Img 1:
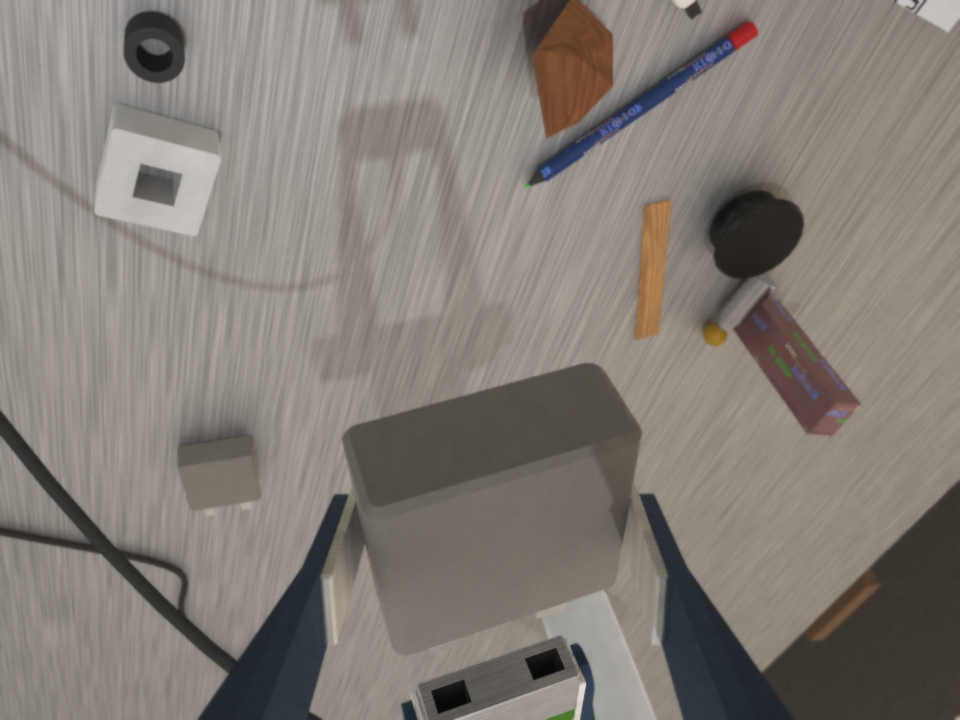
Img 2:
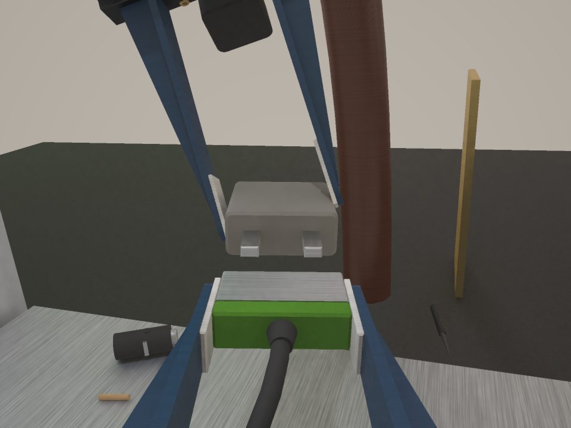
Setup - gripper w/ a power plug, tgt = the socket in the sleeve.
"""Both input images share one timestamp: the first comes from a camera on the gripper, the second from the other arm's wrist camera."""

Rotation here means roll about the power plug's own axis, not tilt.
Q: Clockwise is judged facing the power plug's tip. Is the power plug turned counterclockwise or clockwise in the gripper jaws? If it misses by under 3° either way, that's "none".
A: clockwise

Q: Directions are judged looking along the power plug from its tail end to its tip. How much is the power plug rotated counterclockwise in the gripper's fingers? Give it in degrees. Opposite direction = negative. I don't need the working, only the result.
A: 20

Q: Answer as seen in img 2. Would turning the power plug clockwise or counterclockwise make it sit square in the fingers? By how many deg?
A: counterclockwise, 20°
